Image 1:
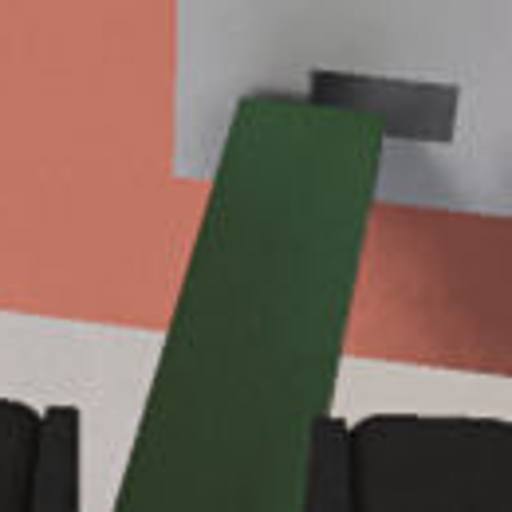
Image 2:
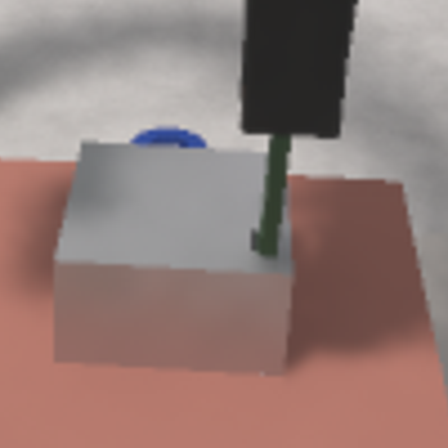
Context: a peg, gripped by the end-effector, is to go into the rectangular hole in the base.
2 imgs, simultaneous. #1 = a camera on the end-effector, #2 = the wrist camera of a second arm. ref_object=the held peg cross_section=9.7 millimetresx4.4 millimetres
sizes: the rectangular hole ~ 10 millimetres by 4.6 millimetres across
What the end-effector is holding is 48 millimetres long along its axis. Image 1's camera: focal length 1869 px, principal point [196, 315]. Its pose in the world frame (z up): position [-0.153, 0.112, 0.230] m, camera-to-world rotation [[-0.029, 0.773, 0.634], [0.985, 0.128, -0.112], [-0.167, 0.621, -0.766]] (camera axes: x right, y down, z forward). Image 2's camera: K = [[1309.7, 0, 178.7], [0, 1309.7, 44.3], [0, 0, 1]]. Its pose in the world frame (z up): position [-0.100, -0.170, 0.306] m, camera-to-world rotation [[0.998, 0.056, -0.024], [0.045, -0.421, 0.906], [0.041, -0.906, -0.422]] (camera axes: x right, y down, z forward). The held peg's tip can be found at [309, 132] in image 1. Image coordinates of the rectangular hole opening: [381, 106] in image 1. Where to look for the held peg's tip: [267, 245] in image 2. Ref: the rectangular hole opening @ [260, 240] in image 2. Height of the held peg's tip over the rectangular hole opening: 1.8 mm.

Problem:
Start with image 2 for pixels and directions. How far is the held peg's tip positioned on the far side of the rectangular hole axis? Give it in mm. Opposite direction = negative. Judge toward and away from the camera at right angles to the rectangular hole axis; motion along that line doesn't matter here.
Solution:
-4

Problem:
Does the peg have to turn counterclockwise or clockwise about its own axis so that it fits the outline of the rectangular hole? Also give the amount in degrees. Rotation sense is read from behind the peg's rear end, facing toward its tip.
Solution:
0°

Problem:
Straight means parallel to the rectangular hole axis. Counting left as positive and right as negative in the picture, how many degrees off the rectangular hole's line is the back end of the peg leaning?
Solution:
-2°

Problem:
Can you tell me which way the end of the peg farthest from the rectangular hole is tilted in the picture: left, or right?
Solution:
Right
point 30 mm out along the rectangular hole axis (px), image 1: [331, 401]
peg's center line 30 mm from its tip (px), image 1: [232, 442]
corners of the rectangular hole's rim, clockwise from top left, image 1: [310, 68], [460, 86], [452, 144], [305, 127]
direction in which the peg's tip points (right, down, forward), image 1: [0.19, -0.64, 0.74]
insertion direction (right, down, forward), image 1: [0.17, -0.62, 0.77]
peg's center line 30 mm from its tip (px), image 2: [280, 140]
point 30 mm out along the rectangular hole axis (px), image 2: [268, 136]
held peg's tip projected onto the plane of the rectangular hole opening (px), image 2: [266, 251]
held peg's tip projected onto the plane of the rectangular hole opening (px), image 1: [313, 117]

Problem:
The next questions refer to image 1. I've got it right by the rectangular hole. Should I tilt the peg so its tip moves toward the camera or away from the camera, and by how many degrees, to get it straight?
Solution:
Tip away from the camera, 2°

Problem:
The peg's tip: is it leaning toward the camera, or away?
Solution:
toward
